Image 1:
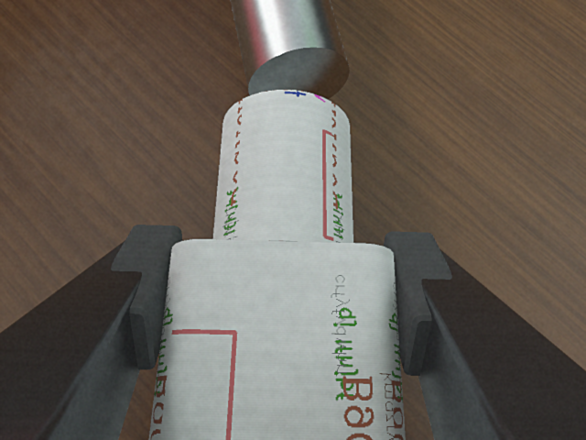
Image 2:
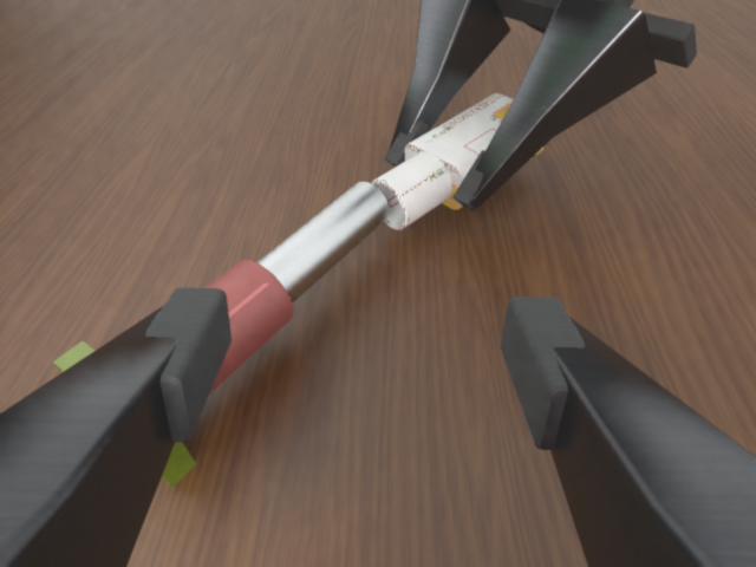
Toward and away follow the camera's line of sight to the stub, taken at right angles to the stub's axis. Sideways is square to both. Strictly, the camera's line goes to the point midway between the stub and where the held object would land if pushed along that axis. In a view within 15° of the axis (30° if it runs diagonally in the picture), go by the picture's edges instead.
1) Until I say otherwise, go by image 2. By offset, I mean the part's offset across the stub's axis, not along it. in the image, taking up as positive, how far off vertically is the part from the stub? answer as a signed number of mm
-5.2 mm
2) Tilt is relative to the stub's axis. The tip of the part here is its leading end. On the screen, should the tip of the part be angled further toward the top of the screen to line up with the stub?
No
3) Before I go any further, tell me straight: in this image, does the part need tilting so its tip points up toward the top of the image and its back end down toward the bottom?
No
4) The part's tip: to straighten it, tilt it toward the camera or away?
Toward, by 11°.
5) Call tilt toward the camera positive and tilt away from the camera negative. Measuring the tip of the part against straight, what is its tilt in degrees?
-11°
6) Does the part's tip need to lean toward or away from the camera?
It needs to lean toward the camera.
